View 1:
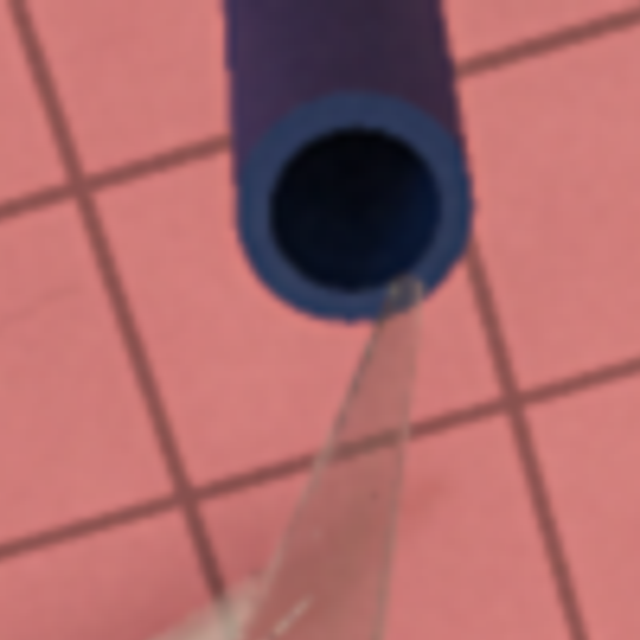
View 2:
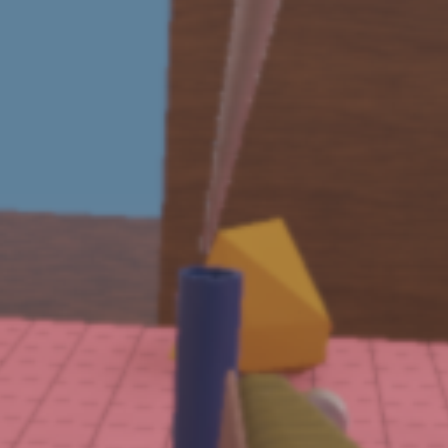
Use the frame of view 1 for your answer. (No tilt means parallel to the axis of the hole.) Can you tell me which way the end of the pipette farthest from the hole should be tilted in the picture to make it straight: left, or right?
Right
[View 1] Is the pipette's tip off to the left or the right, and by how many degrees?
The right, 10°
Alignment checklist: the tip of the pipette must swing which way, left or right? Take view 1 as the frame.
left
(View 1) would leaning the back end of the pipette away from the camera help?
yes
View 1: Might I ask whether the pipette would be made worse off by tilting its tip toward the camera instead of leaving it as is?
No
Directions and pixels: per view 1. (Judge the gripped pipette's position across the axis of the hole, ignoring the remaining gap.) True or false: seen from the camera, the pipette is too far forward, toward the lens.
False
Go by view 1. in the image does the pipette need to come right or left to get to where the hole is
left
